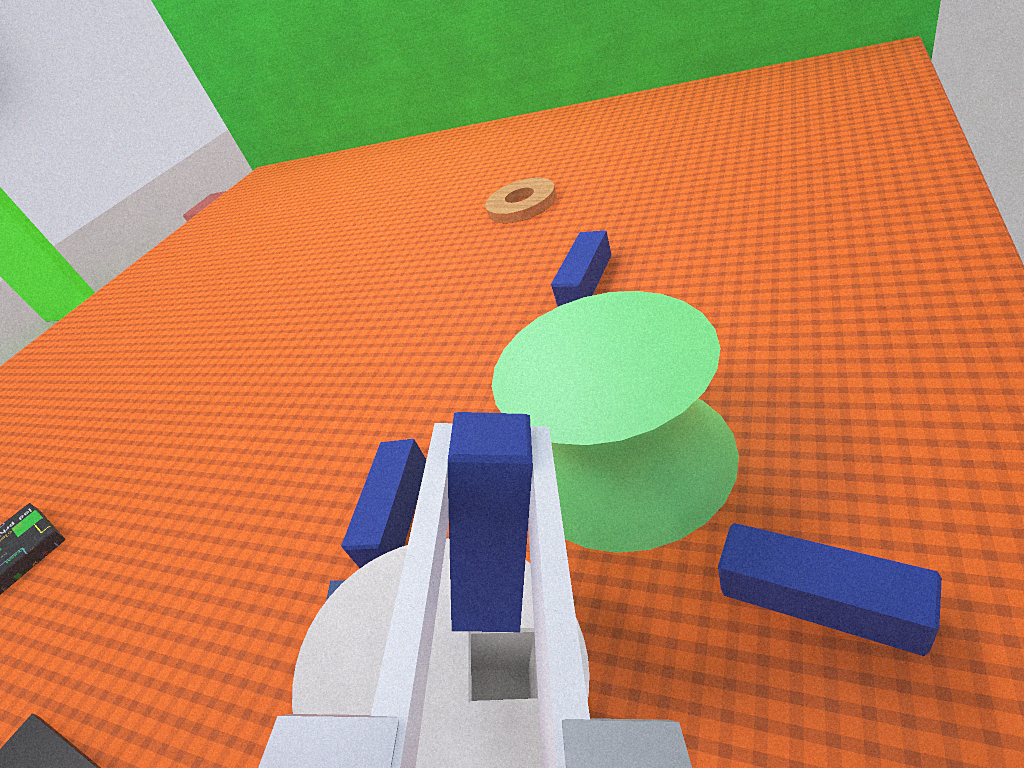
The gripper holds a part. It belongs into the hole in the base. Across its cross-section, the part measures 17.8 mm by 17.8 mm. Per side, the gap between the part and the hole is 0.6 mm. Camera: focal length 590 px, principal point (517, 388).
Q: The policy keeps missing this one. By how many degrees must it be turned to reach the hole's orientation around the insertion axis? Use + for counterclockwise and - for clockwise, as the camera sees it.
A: 3.3°

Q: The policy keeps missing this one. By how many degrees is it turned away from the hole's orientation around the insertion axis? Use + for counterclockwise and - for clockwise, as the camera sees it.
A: -3.3°

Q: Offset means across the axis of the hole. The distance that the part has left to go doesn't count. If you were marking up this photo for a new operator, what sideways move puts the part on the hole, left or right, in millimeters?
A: Right, 6.3 mm

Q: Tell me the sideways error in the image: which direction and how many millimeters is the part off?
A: Left, 6.3 mm

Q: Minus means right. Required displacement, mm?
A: -6.3 mm

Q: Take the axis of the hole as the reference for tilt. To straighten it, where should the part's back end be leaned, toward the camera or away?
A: It should be leaned toward the camera.

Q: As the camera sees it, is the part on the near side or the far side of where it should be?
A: the far side

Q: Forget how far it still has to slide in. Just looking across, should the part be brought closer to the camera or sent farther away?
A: closer

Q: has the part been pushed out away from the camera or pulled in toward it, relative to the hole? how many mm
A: pushed out away from the camera, 6.5 mm
